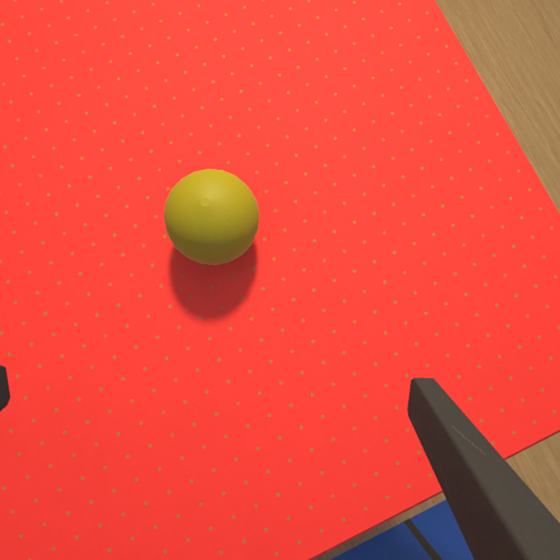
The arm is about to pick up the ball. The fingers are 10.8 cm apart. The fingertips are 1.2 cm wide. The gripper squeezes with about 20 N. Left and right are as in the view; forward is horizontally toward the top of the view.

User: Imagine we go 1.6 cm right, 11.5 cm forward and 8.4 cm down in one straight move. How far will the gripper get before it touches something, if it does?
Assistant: All the way
